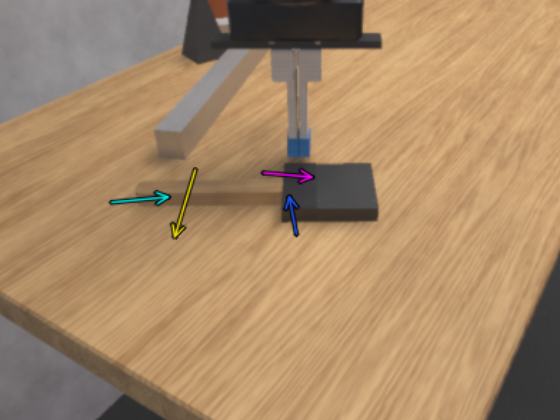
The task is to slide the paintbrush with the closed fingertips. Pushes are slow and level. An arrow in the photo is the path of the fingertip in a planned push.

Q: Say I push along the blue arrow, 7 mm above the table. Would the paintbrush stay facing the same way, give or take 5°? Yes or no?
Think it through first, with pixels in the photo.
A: The push goes from (296, 234) to (289, 196).
In the photo, it goes mostly up.
The center of mass is at (287, 191).
The push's line passes through the center of mass.
Pushing up, through the center of mass, slides it with almost no turn.
Answer: Yes
